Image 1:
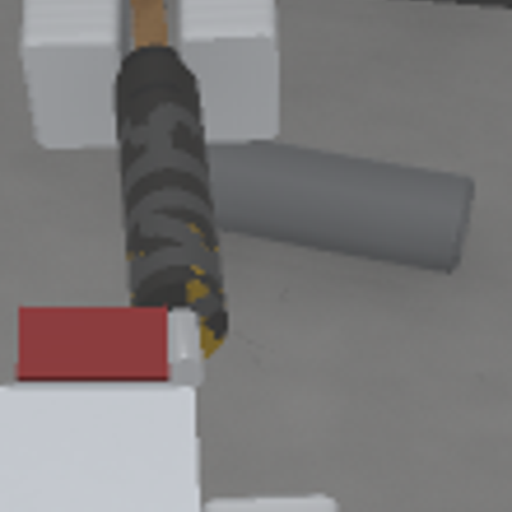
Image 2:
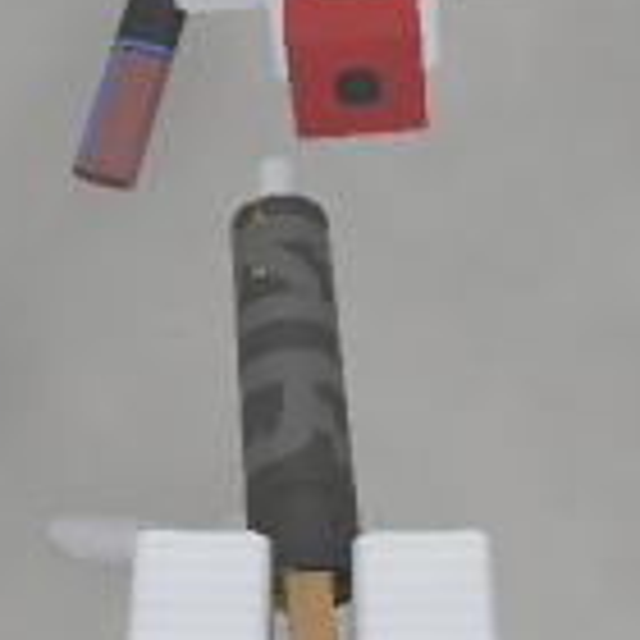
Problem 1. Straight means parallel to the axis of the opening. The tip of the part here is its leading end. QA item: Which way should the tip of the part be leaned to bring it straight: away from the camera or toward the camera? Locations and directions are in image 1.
The tip should be leaned 6° away from the camera.

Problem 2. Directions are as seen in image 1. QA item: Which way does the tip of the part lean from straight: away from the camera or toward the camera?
The tip leans 6° toward the camera.

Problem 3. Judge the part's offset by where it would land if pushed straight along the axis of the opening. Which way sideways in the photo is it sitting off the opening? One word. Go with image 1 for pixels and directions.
right

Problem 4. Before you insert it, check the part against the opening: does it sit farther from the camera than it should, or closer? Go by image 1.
Farther

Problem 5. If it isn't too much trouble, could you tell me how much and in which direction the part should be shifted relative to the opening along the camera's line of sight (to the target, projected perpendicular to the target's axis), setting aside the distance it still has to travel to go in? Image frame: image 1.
6.5 mm toward the camera

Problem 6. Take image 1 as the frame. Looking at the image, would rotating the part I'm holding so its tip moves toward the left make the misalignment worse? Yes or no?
No

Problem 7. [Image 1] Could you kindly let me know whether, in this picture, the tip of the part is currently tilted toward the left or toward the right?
The tip is tilted toward the right.
